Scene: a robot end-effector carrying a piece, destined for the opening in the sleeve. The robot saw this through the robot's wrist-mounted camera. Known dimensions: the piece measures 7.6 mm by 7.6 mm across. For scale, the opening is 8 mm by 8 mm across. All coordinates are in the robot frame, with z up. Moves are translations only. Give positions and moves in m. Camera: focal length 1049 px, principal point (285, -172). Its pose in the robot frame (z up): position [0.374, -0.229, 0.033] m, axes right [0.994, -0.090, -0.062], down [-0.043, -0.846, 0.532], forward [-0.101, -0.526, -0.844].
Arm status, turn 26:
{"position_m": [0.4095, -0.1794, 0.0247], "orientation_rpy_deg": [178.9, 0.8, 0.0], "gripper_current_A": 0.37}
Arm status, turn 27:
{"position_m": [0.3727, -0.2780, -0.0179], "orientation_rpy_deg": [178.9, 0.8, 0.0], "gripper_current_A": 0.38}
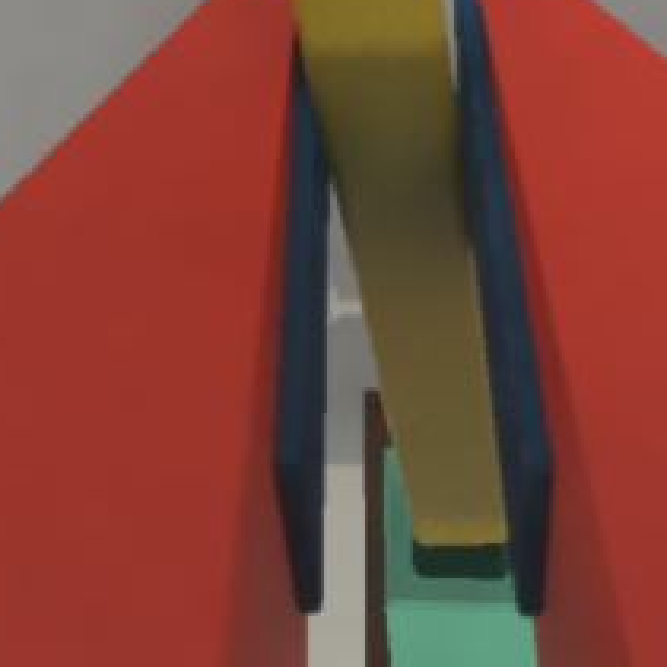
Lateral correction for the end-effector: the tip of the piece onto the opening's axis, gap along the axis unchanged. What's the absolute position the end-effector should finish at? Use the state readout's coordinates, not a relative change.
[0.3728, -0.2780, -0.0177]
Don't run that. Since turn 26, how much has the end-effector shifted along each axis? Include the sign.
[-0.0368, -0.0986, -0.0426]
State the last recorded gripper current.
0.38 A
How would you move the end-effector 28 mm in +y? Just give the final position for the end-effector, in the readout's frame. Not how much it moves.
[0.3727, -0.2500, -0.0179]
